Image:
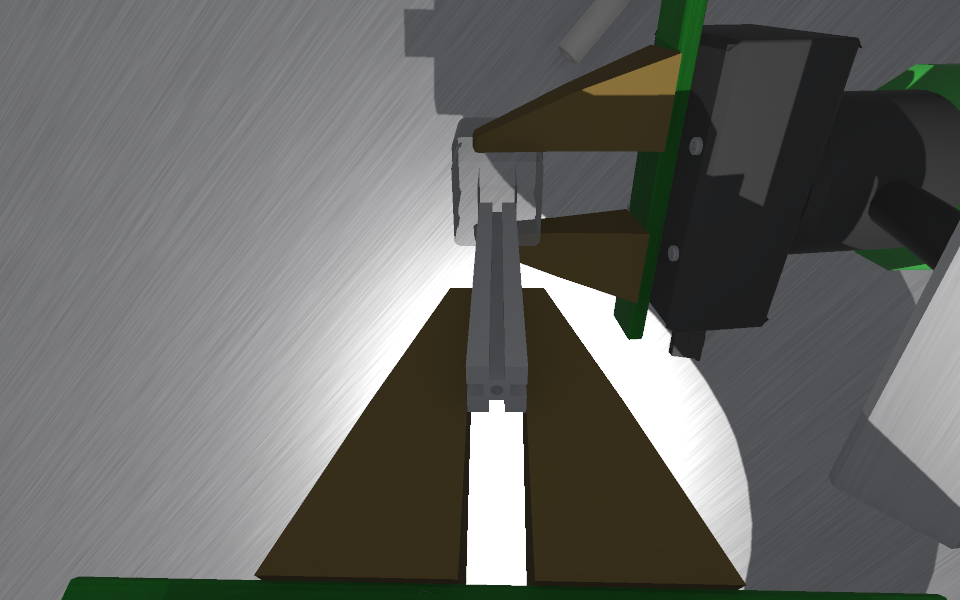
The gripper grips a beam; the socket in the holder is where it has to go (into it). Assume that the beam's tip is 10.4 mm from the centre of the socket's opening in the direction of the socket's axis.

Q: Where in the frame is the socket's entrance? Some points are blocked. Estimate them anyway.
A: (497,205)
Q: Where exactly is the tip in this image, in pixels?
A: (497,219)
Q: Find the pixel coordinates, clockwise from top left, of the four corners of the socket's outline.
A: (477,186), (517,186), (516,223), (478,223)
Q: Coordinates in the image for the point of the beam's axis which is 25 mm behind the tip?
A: (497,259)
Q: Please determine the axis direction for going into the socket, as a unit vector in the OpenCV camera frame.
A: [0.03, -0.53, 0.85]
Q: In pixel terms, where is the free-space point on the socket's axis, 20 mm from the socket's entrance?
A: (497,233)
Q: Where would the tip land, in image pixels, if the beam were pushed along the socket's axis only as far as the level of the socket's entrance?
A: (497,205)
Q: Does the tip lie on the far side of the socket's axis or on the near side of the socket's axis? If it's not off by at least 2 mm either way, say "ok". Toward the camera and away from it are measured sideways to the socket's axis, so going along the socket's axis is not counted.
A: ok
